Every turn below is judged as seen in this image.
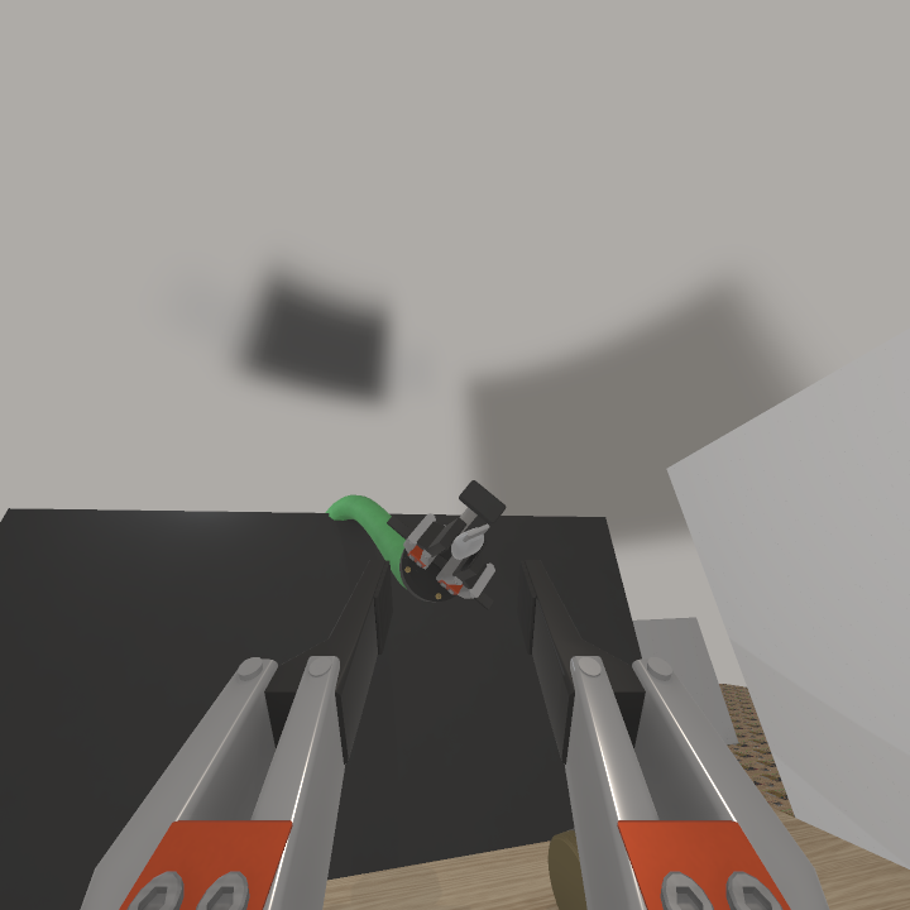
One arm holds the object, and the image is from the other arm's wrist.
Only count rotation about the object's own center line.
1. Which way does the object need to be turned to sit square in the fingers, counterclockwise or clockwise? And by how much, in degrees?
counterclockwise, 28 deg

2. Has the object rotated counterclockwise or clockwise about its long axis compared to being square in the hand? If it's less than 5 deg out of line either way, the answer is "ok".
clockwise
